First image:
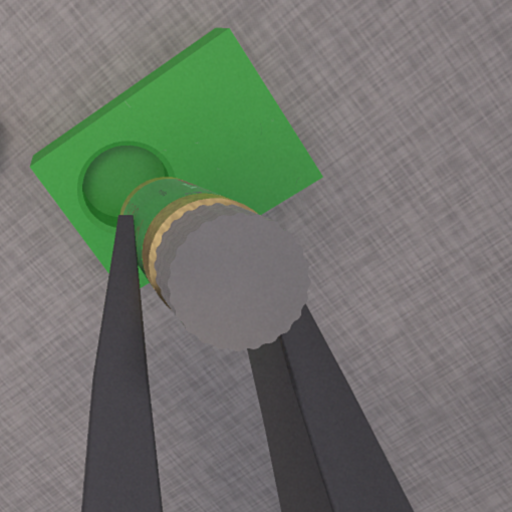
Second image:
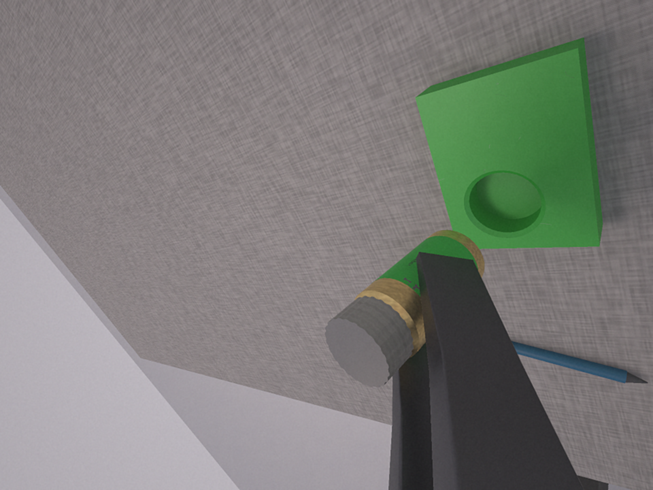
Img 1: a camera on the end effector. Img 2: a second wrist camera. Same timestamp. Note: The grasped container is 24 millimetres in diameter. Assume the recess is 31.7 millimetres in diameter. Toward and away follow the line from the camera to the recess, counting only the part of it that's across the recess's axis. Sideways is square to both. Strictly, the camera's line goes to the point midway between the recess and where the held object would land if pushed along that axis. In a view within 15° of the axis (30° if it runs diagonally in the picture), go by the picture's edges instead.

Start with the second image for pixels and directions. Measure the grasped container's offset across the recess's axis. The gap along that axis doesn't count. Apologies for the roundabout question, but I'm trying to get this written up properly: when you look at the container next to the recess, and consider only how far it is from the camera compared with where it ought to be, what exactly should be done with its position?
Move it farther from the camera
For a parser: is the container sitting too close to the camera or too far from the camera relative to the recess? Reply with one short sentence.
It is too close to the camera.
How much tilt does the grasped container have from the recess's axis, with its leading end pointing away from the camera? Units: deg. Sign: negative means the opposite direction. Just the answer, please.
2.6
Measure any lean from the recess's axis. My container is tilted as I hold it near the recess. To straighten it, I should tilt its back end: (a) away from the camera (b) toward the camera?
a
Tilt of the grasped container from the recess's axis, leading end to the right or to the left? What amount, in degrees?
9.8° right
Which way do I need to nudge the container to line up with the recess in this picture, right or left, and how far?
Right, 6.8 mm
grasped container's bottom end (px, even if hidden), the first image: [163, 221]
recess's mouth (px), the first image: [126, 189]
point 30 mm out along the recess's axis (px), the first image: [135, 216]
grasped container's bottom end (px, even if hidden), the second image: [455, 257]
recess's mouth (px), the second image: [502, 205]
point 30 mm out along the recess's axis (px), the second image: [484, 240]
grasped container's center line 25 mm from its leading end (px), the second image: [420, 290]
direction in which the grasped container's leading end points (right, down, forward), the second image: [0.67, -0.43, 0.61]
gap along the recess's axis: 54.0 mm
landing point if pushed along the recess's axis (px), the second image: [492, 191]
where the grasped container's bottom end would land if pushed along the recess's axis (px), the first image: [140, 170]
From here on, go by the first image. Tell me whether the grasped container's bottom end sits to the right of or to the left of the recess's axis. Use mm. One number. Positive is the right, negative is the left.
6.9
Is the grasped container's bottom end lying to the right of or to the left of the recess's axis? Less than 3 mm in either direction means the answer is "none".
right
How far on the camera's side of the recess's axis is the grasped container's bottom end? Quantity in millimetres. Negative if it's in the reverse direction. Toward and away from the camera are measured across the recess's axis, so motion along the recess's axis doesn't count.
4.6
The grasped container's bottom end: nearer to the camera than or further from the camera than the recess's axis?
nearer
